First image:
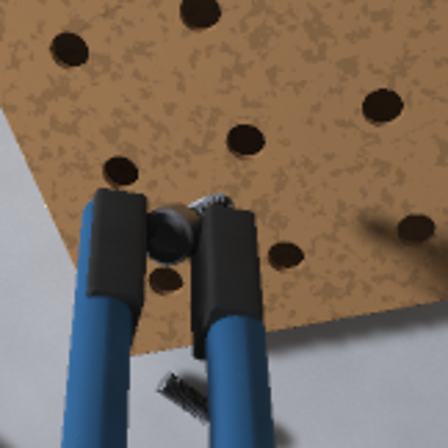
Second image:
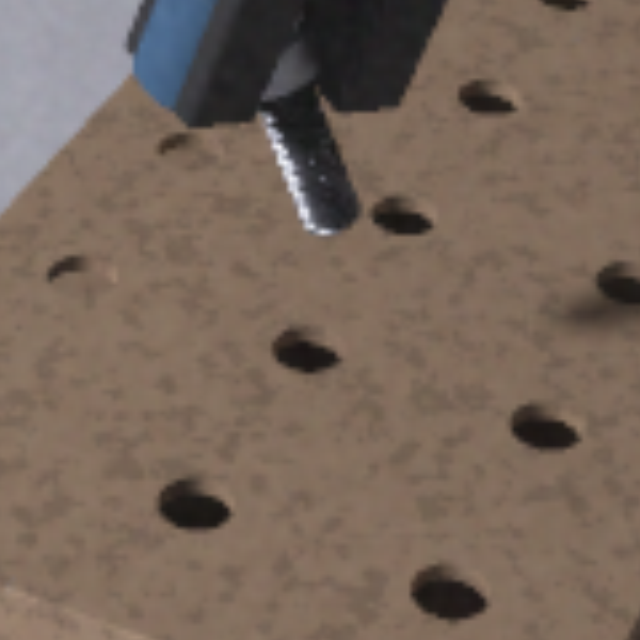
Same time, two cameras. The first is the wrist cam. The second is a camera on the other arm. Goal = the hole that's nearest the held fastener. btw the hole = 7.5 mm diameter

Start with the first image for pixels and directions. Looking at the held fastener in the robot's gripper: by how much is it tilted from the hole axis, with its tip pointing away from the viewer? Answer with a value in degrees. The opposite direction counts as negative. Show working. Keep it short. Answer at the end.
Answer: Tip at (219, 208)
20 mm back along its center line: (172, 234)
If it were straight, that would be at (199, 269)
The difference has a component of 20.6 px toward the viewer
At about 5.29 px/mm, that's 20.6 / 5.29 = 3.9 mm
Its back end leans asin(3.9 / 20) = 11° that way, so its tip points away from the viewer
Answer: 11
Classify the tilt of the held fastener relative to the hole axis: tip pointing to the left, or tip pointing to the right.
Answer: Right
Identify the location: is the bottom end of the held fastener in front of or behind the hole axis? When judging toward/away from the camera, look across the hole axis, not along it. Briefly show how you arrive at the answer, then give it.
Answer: The first image: tip at (219, 208), hole at (245, 142)
The second image: tip at (333, 219), hole at (307, 349)
Let g be the gap along the axis, d the offset away from the first image's camera, and s the offset to the right in the first image
s ≈ -0.7 mm
In the first image it looks 12.3 mm out along the axis: 0.44 g + 0.9 d = 12.3
In the second image it looks 12.8 mm out along the axis: 0.78 g - 0.52 d + 0.35 s = 12.8
Solving: g = 19.5 mm, d = 4.1 mm
Answer: Behind
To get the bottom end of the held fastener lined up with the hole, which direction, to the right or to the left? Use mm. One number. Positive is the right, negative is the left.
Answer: 0.7
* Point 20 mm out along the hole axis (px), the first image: (229, 192)
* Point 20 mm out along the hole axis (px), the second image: (317, 190)
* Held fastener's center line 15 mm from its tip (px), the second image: (285, 96)
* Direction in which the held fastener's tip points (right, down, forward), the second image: [0.30, 0.82, 0.49]
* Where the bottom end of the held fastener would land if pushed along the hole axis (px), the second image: (323, 374)
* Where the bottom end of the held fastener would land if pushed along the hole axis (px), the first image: (236, 159)
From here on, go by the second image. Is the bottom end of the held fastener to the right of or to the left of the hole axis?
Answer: Right
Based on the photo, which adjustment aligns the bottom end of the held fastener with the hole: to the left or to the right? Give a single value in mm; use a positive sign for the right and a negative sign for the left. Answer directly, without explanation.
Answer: -1.7
